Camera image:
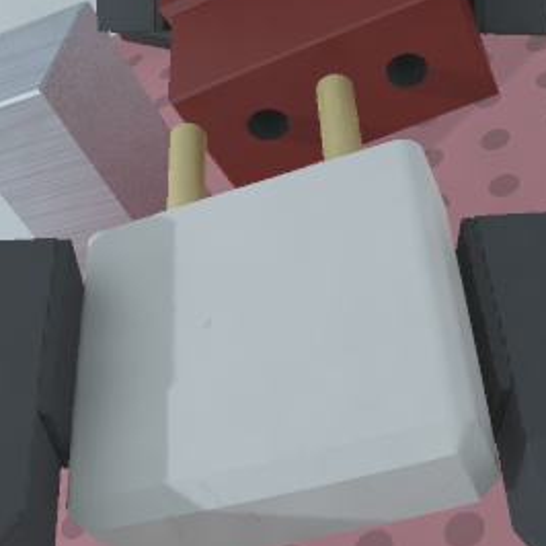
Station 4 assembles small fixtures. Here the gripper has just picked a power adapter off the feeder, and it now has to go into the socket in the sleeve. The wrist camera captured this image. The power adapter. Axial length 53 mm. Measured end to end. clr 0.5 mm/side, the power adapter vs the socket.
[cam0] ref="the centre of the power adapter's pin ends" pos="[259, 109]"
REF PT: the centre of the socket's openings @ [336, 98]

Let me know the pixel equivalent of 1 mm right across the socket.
8.0

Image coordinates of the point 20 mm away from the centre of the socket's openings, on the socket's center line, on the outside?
[352, 215]

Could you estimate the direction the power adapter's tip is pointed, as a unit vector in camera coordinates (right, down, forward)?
[-0.06, -0.74, 0.67]

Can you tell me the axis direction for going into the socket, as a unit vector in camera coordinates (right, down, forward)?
[-0.06, -0.74, 0.67]

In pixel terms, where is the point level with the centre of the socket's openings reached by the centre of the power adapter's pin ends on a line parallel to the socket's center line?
[258, 90]

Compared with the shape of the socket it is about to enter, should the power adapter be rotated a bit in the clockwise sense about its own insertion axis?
No

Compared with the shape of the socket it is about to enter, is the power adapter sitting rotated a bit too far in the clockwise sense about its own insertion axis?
Yes

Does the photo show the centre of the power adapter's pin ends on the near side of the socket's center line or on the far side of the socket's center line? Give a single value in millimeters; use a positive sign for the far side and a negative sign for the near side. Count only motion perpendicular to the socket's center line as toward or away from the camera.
-2.5

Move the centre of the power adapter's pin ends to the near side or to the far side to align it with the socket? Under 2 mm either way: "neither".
far side

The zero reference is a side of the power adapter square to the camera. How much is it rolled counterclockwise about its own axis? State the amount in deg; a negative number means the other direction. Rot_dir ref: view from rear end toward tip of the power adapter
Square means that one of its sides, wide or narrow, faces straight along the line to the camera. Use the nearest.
20

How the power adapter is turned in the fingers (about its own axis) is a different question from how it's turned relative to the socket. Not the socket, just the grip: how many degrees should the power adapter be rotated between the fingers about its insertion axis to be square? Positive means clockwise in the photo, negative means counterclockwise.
20°

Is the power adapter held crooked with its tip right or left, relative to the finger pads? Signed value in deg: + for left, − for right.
0

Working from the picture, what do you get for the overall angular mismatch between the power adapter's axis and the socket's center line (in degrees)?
0
